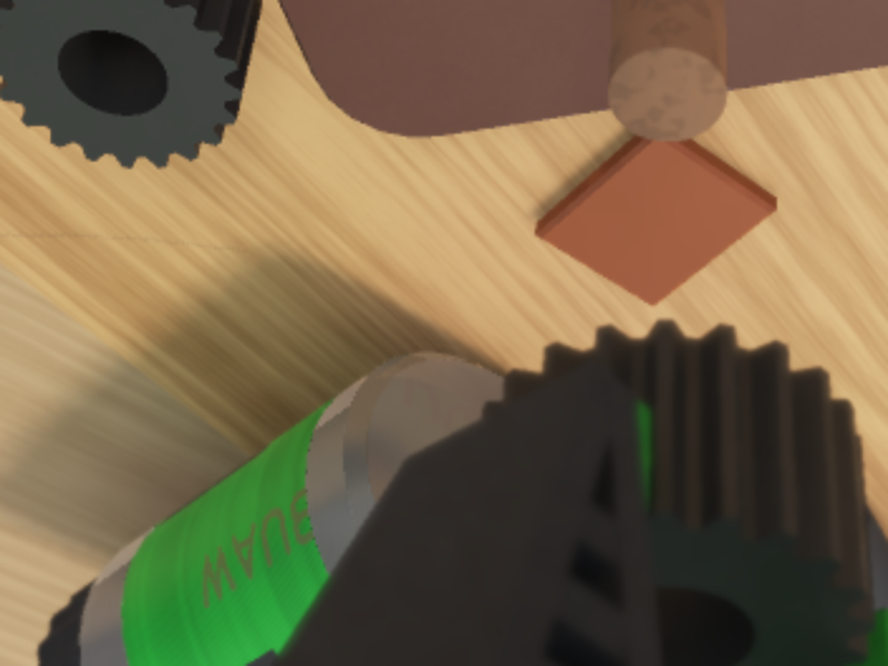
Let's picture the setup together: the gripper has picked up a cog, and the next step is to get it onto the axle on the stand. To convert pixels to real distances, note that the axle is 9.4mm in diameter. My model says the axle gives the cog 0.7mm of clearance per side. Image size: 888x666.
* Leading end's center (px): (669, 450)
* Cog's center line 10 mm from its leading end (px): (668, 573)
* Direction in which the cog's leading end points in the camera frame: [0.00, -0.80, 0.60]
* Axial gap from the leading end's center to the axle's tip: 35.9 mm

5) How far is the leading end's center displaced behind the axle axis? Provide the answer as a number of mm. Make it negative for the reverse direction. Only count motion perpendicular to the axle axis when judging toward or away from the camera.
-0.2
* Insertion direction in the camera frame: [0.00, -0.80, 0.60]

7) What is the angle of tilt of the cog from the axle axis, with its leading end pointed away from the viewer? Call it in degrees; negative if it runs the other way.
0
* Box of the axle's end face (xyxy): [608, 48, 727, 141]
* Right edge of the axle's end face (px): (727, 96)
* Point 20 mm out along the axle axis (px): (666, 279)
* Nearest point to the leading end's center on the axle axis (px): (664, 452)

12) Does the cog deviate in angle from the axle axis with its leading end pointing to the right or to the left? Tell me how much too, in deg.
0°
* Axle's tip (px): (667, 96)
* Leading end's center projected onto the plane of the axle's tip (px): (671, 93)
